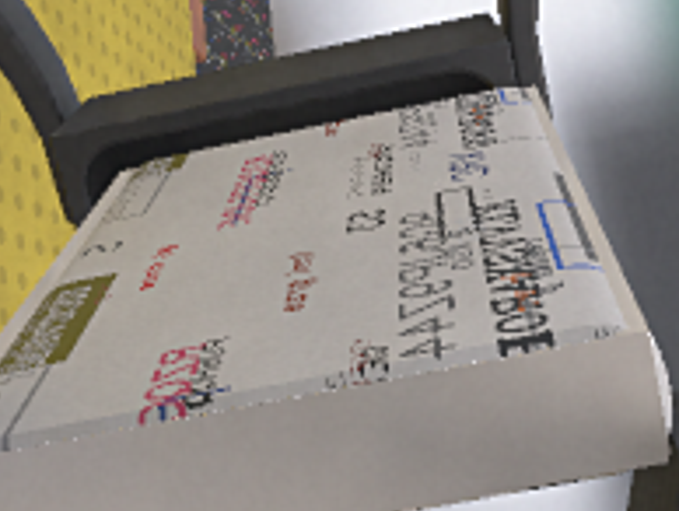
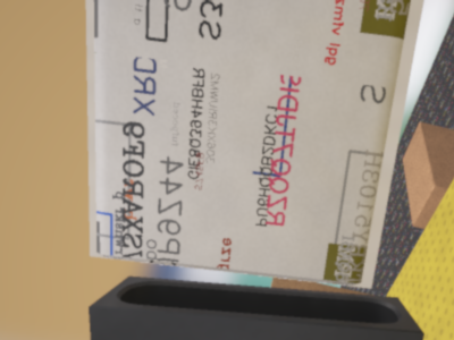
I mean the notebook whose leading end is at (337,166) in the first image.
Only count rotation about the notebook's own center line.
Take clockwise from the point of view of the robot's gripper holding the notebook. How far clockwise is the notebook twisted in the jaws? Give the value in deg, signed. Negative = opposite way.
-18

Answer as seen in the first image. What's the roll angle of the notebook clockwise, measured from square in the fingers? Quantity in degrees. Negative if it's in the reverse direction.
-18

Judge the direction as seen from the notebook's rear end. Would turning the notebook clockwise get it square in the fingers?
Yes
